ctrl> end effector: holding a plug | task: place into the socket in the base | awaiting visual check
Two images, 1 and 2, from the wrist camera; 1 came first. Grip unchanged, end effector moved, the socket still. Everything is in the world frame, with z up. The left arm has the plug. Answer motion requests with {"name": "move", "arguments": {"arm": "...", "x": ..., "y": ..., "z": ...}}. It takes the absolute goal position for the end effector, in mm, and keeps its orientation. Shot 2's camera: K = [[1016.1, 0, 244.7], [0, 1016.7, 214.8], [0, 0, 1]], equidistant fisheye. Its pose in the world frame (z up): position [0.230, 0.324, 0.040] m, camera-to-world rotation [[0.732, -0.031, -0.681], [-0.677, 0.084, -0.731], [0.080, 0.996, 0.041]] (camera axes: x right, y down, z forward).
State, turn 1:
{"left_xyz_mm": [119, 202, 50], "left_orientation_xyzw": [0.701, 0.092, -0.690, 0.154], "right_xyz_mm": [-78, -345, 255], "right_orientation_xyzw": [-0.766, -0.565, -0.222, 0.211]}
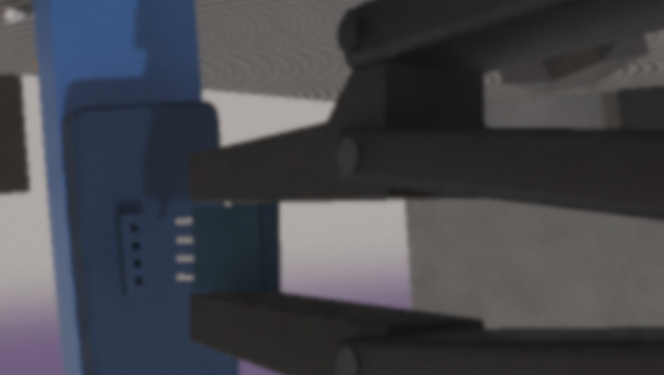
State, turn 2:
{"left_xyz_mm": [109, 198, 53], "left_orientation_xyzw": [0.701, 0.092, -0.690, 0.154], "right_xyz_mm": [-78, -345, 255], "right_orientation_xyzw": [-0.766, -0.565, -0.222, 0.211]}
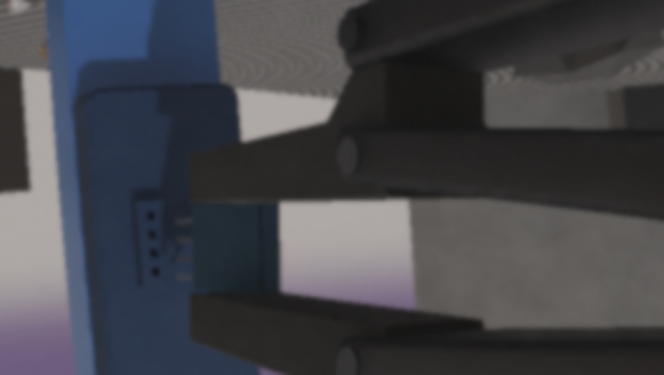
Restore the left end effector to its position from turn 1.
{"name": "move", "arguments": {"arm": "left", "x": 119, "y": 202, "z": 50}}
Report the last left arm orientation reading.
[0.701, 0.092, -0.690, 0.154]
